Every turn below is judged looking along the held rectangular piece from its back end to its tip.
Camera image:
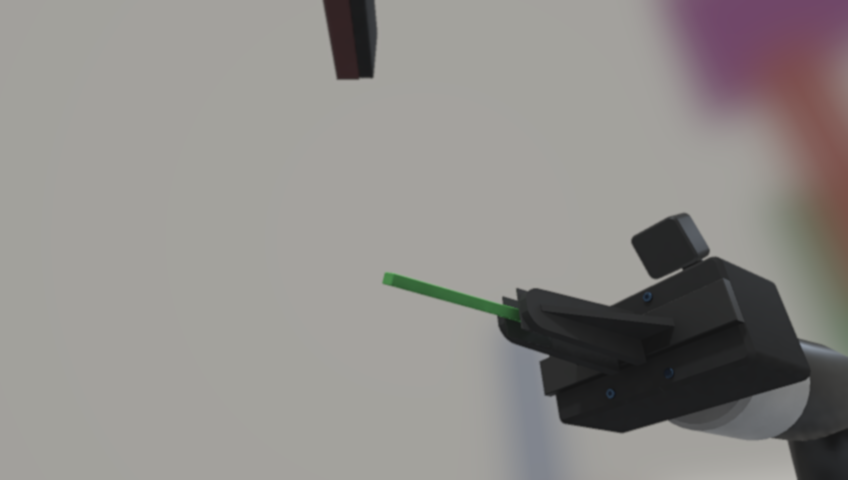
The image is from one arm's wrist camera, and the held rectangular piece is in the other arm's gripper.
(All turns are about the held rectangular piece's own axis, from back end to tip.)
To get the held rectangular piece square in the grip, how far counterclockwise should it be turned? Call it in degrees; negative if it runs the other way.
-30
